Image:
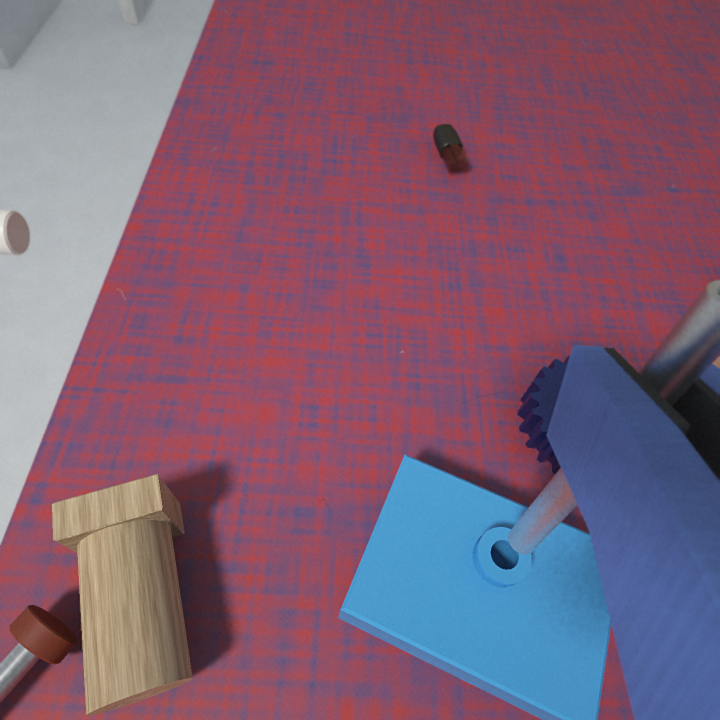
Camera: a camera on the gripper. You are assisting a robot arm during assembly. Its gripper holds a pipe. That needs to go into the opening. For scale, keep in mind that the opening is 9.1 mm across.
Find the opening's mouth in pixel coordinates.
(504, 554)
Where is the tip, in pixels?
(521, 540)
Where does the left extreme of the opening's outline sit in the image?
(490, 554)
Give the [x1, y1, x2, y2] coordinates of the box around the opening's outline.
[490, 539, 518, 569]
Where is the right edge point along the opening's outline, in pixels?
(518, 554)
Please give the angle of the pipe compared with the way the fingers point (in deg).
70.1°
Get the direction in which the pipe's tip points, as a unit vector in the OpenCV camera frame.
[-0.11, 0.65, 0.75]
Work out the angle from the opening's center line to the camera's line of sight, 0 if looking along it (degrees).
22.0°
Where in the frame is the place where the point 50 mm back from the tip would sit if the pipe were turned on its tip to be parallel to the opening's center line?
(601, 484)
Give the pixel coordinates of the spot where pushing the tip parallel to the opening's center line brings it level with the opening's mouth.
(505, 552)
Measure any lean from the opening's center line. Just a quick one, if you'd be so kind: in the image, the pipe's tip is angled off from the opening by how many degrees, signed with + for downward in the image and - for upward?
+8.9°
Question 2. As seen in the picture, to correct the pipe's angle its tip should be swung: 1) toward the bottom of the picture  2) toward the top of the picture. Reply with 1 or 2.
2
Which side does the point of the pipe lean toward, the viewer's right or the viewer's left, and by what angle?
The viewer's left, 2.2°
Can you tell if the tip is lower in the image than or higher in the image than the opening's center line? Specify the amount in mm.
higher, 0.7 mm
